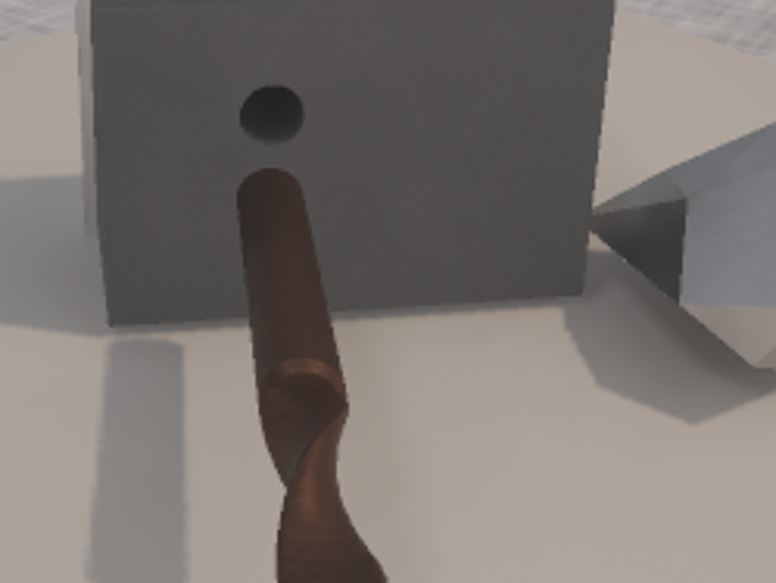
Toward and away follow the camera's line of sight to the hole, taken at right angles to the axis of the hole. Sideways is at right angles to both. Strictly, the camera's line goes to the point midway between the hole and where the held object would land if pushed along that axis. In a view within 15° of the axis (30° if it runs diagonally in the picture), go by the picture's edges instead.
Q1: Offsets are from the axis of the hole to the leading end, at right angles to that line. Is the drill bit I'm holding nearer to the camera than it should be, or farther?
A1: It's farther than it should be.
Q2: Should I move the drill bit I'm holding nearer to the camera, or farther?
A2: I should move it nearer.
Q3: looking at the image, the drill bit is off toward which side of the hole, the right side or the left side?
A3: the left side
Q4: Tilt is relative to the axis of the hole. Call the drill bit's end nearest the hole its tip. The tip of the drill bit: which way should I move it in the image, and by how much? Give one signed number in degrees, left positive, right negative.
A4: 6°
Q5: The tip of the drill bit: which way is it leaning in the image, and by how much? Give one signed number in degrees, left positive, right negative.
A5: -6°
